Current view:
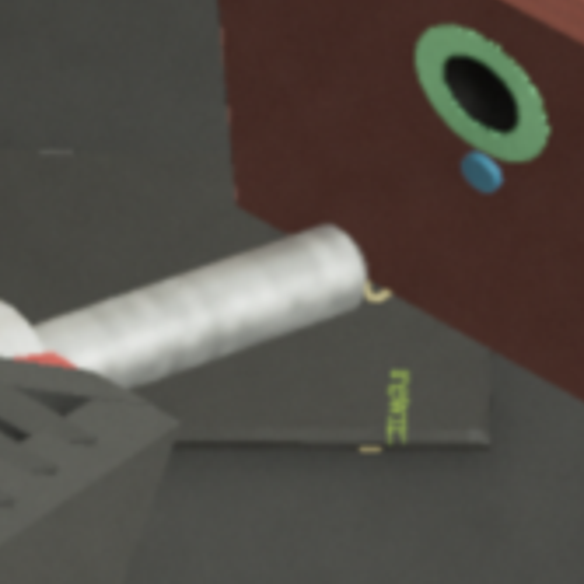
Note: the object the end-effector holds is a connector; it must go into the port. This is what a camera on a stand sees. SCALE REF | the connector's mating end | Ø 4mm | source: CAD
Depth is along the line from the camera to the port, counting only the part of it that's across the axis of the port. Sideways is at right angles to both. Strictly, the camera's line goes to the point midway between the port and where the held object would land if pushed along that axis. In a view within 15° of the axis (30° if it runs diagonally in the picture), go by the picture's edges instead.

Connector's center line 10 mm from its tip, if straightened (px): (207, 400)
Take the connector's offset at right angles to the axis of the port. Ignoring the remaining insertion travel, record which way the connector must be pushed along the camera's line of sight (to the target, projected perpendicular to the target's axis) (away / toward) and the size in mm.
Toward, 2 mm
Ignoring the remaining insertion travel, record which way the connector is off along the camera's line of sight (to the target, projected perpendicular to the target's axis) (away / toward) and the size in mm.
Away, 2 mm
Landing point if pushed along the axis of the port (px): (484, 132)
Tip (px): (347, 264)
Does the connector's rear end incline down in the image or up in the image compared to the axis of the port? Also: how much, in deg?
Up, 20 deg
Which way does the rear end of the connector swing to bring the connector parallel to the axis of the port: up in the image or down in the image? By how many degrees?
Down, 20 deg
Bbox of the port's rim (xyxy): [442, 53, 520, 133]
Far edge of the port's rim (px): (462, 112)
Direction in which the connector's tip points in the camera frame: [0.75, -0.34, 0.57]
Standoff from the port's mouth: 10 mm
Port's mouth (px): (481, 93)
